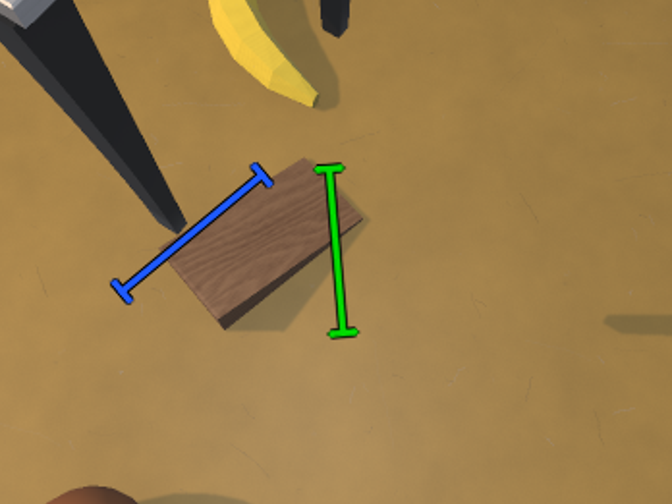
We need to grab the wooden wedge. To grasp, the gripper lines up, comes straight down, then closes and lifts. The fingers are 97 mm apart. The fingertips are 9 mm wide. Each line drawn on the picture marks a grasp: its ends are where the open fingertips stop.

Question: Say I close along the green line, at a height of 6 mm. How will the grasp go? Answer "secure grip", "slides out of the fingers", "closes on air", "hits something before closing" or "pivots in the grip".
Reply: slides out of the fingers
